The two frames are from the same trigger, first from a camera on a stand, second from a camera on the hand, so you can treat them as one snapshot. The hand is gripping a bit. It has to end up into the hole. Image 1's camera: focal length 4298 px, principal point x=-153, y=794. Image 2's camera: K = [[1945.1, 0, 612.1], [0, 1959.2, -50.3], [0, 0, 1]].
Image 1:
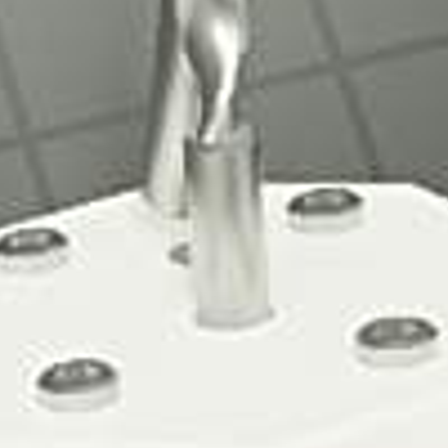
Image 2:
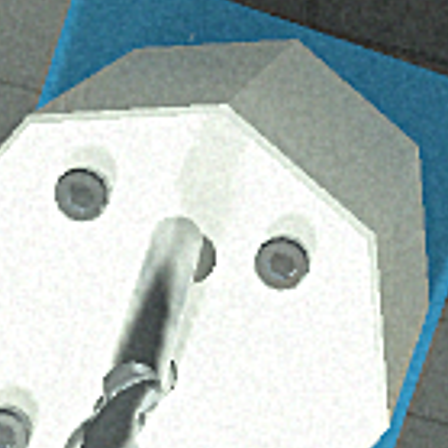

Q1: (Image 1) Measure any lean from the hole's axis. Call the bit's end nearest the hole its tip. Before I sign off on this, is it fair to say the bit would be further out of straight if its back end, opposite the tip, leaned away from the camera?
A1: No
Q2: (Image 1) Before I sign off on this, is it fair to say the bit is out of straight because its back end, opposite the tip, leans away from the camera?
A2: No
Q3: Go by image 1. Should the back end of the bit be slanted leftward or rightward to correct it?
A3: It should be slanted leftward.
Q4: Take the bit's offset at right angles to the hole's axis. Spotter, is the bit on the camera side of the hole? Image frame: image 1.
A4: No
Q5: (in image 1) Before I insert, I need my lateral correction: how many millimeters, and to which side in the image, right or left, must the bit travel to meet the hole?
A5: 1 mm, right
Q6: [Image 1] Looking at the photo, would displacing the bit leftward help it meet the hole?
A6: No
